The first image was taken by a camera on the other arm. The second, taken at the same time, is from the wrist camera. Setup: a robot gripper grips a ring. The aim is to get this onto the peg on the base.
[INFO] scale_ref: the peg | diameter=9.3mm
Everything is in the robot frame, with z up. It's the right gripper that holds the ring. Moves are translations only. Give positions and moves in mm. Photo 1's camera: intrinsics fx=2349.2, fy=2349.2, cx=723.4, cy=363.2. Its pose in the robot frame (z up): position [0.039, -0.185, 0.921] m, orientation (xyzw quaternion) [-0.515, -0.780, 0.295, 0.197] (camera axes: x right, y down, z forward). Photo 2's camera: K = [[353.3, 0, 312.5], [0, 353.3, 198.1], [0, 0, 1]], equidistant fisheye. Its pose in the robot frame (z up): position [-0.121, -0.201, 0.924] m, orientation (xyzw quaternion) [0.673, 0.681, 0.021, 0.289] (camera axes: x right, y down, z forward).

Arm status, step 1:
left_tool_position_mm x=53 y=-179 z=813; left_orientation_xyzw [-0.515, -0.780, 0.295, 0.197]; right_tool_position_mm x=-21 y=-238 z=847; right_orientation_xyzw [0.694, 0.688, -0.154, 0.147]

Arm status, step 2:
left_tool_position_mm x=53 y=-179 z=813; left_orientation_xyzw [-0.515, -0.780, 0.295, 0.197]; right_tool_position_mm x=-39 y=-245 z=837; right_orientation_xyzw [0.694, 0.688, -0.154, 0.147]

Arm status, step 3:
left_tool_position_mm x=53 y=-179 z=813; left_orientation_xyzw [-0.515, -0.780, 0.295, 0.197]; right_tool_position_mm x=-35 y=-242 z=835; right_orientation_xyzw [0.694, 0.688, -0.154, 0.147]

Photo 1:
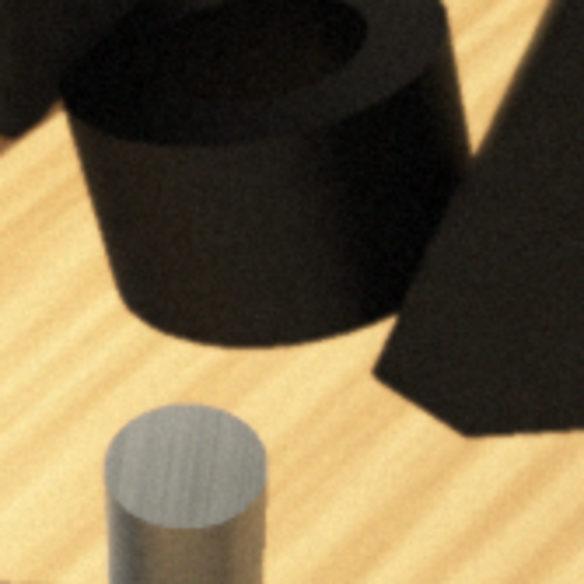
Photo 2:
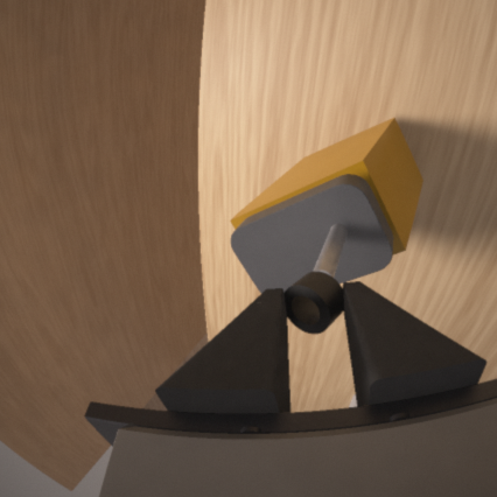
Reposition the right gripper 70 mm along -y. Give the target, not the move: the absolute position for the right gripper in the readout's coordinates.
x=-35 y=-312 z=835
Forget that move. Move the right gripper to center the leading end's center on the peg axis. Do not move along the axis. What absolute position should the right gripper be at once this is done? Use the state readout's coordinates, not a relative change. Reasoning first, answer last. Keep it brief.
Now at x=-35 y=-242 z=835
Move by x=4 y=-4 z=1
x: -35 + 4 = -31
y: -242 - 4 = -246
z: 835 + 1 = 836
Final answer: x=-31 y=-246 z=836
